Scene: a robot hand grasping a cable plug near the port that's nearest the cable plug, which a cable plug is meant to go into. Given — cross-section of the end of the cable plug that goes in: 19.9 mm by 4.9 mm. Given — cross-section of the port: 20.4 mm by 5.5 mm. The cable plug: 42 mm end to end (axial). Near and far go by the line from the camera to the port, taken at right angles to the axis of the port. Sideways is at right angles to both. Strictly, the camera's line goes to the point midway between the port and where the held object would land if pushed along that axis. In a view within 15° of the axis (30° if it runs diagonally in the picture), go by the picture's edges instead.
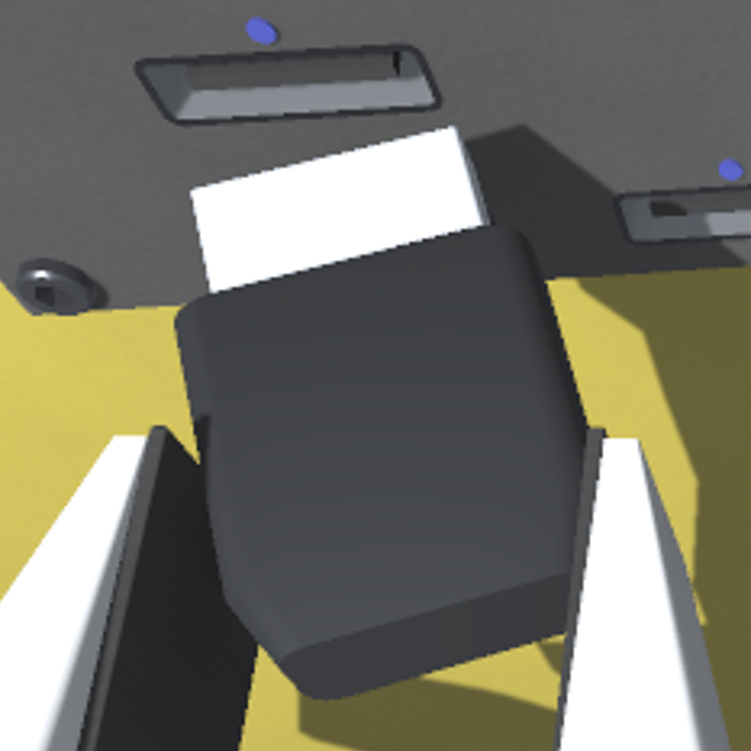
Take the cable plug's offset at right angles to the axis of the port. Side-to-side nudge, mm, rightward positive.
-4 mm
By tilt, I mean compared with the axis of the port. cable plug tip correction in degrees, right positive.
12.1
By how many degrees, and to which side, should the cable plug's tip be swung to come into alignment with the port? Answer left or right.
12.1 degrees, right
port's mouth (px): (292, 85)
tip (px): (336, 179)
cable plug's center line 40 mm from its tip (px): (443, 617)
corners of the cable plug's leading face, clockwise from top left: (188, 188), (455, 123), (475, 170), (219, 233)
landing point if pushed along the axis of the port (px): (343, 85)
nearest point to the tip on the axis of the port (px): (283, 179)
